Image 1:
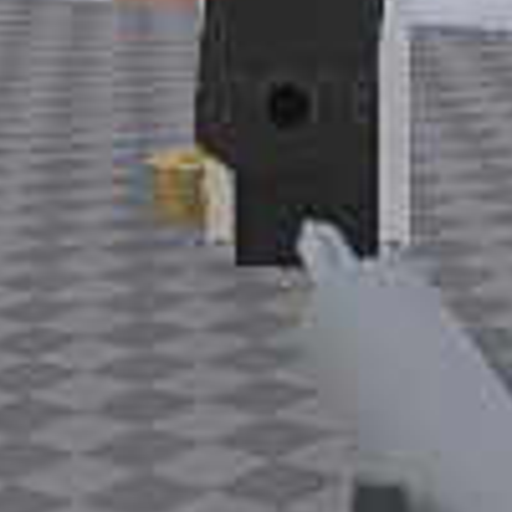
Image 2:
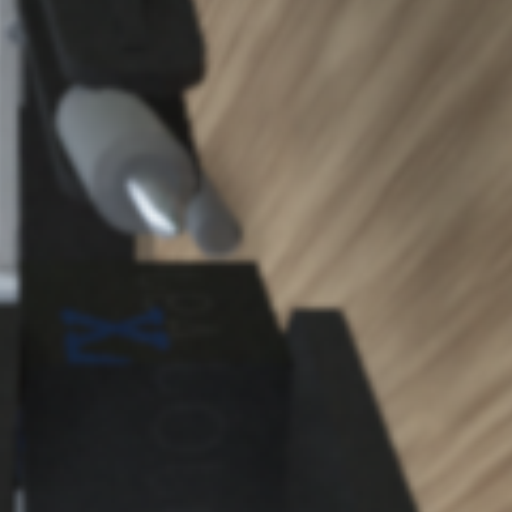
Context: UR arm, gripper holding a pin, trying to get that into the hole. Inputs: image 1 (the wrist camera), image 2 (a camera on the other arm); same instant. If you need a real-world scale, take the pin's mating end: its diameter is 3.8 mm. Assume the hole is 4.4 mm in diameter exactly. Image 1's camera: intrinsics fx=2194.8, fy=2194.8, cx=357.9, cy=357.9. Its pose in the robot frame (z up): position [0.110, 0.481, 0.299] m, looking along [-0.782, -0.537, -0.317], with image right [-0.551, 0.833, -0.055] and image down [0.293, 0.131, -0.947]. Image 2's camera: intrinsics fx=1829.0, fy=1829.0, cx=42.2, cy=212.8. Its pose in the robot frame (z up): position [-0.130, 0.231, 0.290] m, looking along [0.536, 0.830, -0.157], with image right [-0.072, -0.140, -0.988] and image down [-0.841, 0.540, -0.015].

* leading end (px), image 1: [306, 223]
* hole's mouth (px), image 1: [286, 106]
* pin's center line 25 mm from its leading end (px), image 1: [369, 326]
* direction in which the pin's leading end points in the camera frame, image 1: [-0.21, -0.37, 0.90]
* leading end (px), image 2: [178, 232]
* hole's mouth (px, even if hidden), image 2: [171, 324]
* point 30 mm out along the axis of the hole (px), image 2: [136, 180]
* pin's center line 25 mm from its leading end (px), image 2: [144, 183]
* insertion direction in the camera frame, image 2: [0.05, 0.41, -0.91]
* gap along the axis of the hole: 23 mm
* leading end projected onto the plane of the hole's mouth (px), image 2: [211, 350]
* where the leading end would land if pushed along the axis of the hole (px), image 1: [312, 140]

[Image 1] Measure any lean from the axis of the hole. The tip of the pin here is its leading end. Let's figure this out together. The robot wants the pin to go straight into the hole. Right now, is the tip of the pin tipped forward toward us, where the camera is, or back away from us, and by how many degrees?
Back away from us, 3 degrees.

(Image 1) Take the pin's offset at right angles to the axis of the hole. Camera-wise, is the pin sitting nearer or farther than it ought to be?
farther

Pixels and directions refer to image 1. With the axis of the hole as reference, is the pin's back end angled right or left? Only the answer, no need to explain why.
right

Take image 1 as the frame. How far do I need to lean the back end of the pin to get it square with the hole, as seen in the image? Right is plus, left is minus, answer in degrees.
-12°

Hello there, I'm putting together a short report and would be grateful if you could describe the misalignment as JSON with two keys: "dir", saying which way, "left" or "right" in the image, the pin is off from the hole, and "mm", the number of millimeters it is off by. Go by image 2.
{"dir": "right", "mm": 3}

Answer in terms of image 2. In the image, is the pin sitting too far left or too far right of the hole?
Right
